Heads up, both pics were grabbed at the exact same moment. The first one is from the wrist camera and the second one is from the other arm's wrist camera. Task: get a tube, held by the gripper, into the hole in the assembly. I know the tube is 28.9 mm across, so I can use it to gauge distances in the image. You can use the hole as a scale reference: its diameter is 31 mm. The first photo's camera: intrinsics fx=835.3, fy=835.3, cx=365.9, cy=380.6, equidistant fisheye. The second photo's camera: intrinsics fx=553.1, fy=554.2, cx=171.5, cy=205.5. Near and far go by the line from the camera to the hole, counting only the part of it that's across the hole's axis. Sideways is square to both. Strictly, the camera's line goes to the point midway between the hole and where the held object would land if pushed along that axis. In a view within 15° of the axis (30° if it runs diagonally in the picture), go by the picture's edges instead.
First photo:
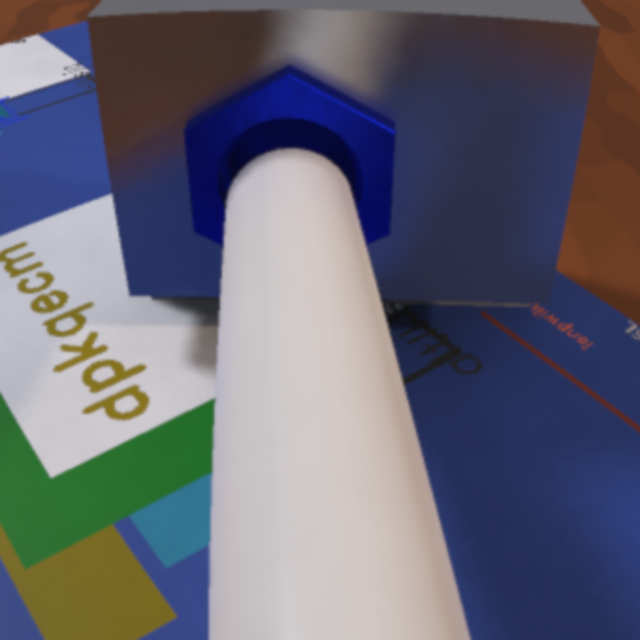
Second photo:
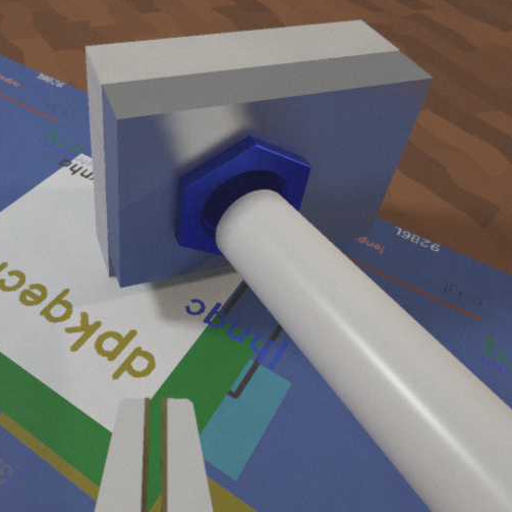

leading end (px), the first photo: (289, 208)
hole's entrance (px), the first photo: (289, 184)
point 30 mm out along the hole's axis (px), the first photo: (279, 256)
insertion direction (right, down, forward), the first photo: [0.00, -0.68, 0.73]
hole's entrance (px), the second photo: (244, 207)
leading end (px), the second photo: (251, 224)
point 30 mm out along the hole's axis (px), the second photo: (281, 268)
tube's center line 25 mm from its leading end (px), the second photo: (291, 267)
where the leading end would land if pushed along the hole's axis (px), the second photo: (244, 213)
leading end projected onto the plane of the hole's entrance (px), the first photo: (291, 194)
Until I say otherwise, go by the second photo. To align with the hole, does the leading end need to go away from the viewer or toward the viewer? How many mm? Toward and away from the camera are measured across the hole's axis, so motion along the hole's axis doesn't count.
2.7 mm toward
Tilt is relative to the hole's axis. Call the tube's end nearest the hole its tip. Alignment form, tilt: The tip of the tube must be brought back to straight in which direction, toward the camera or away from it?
The tip must be brought back 3.4° toward the camera.
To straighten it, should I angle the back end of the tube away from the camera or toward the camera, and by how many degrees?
Away from the camera, 3.4 degrees
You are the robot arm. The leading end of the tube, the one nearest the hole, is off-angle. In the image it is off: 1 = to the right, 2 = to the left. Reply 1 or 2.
2
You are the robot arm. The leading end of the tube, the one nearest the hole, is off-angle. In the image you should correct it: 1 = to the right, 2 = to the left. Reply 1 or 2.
1
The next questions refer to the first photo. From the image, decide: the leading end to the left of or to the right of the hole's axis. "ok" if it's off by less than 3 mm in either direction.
ok
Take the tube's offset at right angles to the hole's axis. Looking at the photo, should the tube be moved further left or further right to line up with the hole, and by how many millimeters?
Further left, 0.8 mm
